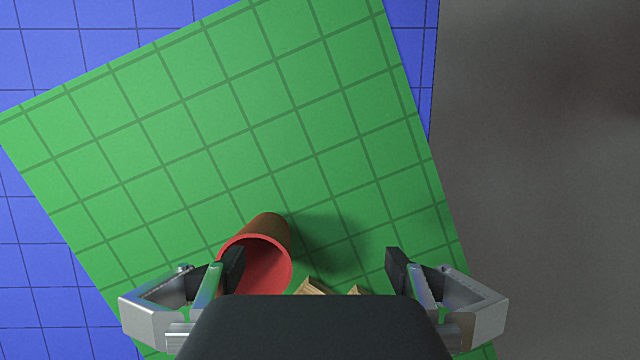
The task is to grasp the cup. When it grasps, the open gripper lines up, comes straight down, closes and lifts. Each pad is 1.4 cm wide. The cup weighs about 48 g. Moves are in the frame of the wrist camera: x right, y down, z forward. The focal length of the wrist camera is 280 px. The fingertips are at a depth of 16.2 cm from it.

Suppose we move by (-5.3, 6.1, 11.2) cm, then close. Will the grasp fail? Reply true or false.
true

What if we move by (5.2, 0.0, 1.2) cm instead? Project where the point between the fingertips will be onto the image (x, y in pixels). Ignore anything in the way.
(400, 251)

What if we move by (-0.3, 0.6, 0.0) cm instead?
(310, 267)
